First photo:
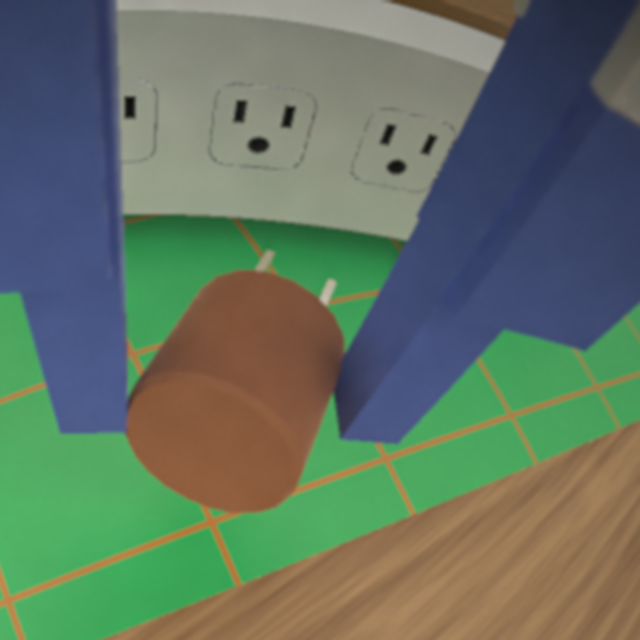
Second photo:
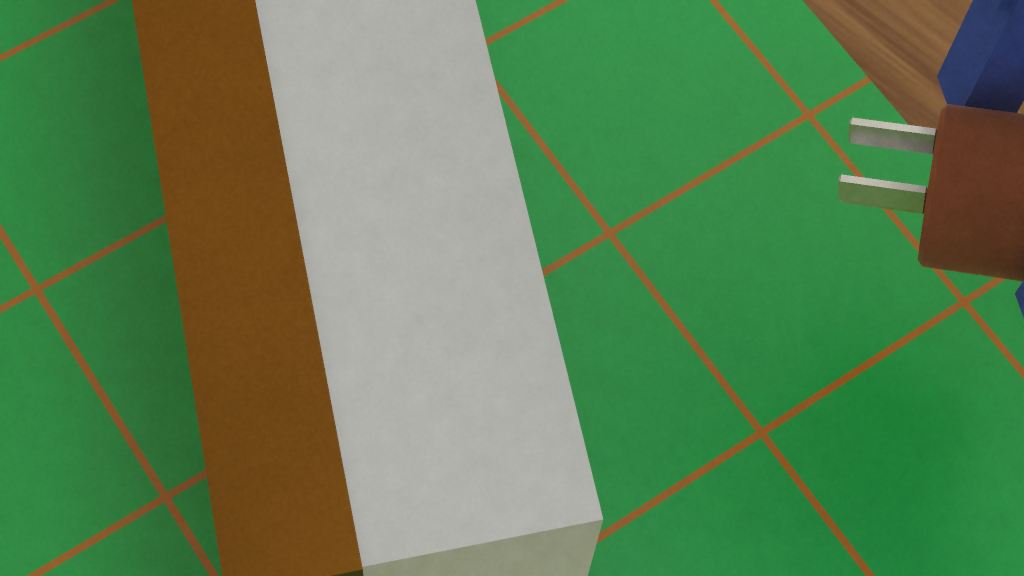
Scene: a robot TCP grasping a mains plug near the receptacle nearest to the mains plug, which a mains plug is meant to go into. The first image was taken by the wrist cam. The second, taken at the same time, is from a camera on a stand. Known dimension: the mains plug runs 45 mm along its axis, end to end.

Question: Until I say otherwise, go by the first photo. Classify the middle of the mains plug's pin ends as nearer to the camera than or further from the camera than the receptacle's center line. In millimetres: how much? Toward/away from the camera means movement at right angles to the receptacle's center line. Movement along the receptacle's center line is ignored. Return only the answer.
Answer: 2.1 mm nearer
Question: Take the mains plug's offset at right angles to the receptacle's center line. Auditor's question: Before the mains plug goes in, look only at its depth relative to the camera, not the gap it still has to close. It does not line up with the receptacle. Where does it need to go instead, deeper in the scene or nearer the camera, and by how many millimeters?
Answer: Deeper in the scene, 2.1 mm
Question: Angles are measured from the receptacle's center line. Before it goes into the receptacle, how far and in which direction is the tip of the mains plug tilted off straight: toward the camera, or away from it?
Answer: 19° away from the camera
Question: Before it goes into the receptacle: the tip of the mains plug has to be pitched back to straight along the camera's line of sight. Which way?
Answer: Toward the lens
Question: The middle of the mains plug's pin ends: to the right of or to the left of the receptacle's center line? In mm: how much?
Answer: 2.0 mm left
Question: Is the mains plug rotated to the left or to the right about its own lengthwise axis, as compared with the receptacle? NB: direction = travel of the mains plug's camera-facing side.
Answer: Right
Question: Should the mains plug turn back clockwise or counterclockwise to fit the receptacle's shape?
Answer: counterclockwise
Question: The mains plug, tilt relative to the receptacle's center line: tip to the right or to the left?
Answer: Right
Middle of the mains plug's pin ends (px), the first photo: (289, 294)
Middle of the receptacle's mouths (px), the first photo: (261, 128)
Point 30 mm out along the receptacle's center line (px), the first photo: (277, 193)
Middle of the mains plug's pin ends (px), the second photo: (842, 173)
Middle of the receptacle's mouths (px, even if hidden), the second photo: (500, 224)
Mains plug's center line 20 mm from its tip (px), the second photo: (951, 188)
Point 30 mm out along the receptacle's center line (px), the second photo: (657, 196)
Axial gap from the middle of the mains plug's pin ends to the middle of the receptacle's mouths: 65.0 mm
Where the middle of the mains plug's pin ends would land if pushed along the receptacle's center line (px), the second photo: (503, 233)
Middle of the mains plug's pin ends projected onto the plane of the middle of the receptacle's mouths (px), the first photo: (252, 124)
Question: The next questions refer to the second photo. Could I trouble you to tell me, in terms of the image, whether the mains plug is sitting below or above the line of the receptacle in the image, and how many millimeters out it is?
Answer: Below, 1.8 mm
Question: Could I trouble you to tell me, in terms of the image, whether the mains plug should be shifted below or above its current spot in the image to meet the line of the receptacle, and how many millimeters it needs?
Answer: Above, 1.8 mm
